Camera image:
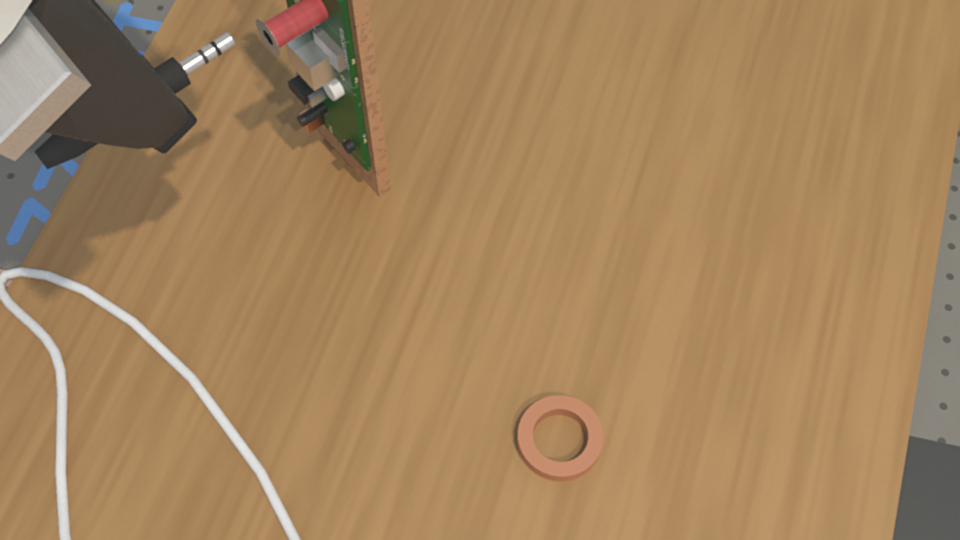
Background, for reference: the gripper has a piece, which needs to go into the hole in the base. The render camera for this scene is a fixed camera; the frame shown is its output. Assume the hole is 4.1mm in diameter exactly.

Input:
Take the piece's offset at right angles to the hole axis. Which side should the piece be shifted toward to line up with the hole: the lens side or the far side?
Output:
the far side
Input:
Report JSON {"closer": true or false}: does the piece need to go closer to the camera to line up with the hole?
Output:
{"closer": false}
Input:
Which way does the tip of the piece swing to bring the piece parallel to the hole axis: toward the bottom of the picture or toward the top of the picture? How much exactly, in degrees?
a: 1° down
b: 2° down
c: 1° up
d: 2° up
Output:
b
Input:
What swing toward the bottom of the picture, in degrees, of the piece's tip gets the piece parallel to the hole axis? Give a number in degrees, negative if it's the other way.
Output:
2
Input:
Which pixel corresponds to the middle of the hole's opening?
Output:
x=268, y=37
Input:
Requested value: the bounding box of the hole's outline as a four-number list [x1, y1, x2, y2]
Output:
[262, 29, 273, 45]
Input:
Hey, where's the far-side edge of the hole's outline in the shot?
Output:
x=266, y=38
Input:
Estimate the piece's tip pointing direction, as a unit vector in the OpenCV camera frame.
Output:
[0.77, -0.58, 0.26]
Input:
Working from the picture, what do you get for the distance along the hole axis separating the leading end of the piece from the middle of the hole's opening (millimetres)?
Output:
8.5
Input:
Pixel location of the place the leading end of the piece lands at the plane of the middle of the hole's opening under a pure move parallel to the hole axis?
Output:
x=263, y=19
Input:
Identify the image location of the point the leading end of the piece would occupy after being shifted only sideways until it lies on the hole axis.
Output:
x=237, y=55
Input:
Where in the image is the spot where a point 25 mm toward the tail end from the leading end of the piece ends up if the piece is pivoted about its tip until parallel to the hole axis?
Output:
x=138, y=93
